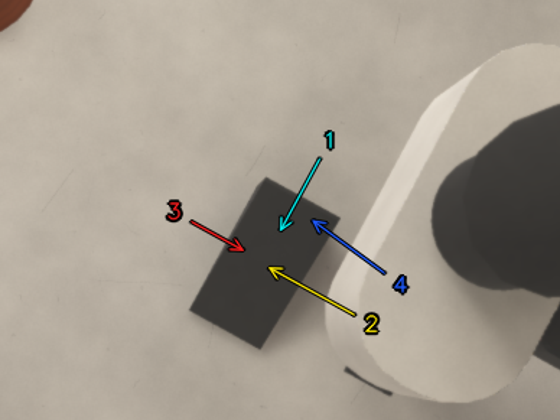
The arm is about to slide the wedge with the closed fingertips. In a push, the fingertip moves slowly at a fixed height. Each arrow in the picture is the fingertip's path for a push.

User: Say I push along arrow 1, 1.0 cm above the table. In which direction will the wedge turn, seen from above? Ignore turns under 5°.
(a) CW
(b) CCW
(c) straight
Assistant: c
